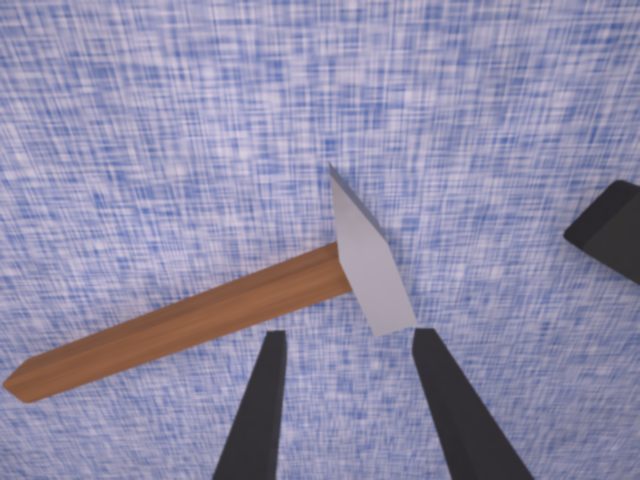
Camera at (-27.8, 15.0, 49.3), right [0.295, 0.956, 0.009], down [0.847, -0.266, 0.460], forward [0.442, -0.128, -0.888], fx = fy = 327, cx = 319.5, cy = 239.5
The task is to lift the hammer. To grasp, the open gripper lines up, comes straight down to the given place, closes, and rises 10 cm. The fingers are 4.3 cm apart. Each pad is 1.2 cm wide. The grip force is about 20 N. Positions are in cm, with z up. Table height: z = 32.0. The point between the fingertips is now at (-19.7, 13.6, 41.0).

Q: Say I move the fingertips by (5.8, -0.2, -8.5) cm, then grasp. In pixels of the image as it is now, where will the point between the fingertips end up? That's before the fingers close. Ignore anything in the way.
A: (356, 308)

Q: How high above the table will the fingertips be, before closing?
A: 0.5 cm

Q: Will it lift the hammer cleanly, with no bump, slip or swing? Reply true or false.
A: false
